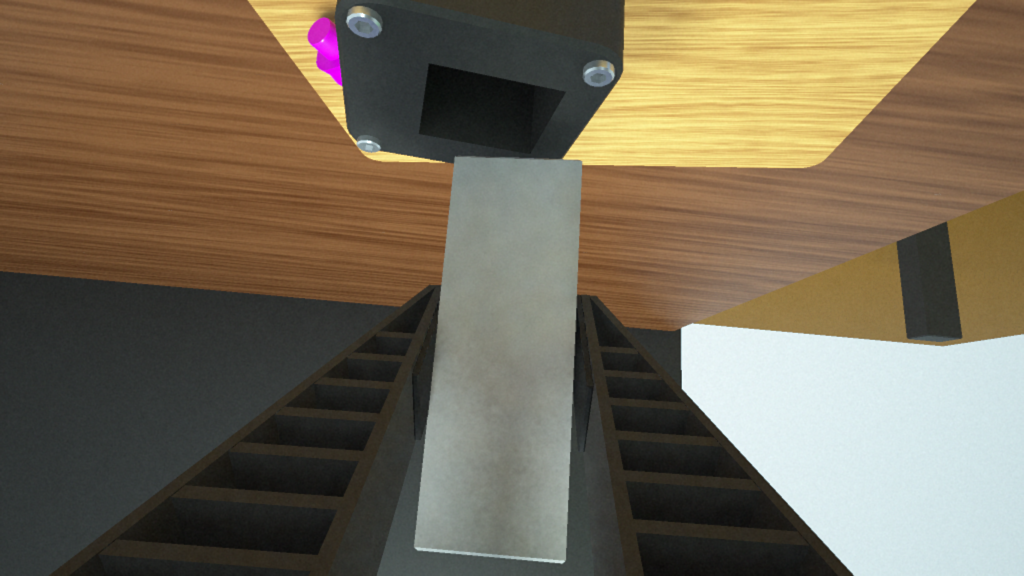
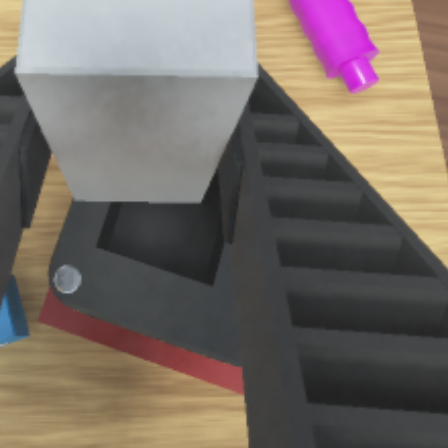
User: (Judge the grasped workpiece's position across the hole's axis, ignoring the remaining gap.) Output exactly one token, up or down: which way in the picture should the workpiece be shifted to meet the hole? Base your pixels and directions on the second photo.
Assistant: down
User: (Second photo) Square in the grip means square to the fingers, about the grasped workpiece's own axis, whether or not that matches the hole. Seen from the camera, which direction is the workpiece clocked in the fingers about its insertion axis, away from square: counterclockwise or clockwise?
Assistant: counterclockwise
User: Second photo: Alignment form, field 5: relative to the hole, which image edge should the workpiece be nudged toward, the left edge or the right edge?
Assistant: Right edge
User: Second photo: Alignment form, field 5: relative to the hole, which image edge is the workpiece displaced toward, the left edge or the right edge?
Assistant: Left edge
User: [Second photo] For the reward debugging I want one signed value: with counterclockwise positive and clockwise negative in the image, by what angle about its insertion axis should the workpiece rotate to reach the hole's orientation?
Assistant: -17.0°
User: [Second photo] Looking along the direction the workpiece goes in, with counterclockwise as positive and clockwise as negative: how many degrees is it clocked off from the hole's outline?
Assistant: 17.0°
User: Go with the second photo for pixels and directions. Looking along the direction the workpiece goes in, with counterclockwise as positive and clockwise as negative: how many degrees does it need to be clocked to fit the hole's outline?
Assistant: -17.0°
